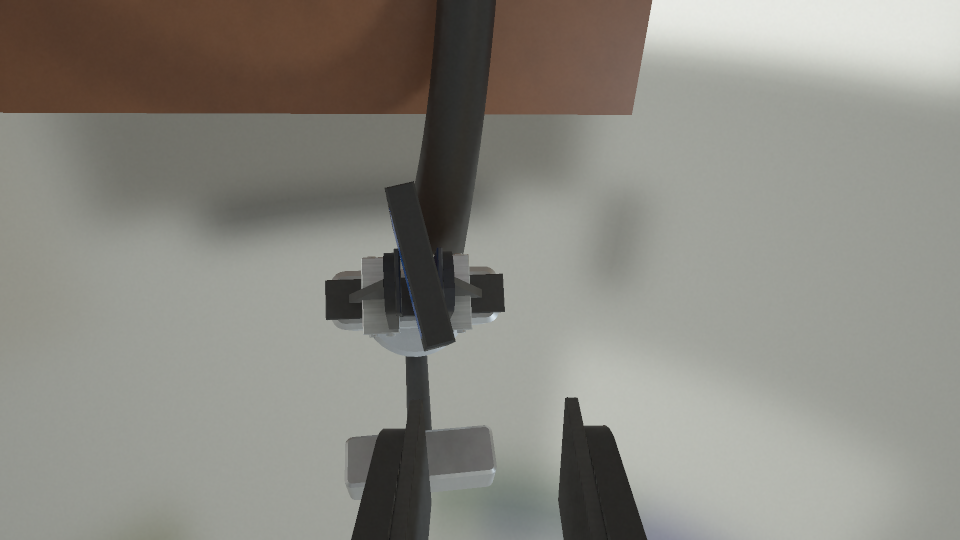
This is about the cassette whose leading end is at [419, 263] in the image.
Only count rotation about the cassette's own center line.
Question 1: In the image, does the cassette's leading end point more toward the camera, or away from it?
Toward

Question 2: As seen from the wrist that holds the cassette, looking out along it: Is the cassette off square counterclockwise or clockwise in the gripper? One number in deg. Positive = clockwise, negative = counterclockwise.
12

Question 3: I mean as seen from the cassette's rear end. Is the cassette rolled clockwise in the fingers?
Yes

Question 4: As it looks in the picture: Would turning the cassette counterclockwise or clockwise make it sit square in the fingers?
Clockwise

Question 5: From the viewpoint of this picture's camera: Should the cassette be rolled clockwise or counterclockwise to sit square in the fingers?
Clockwise
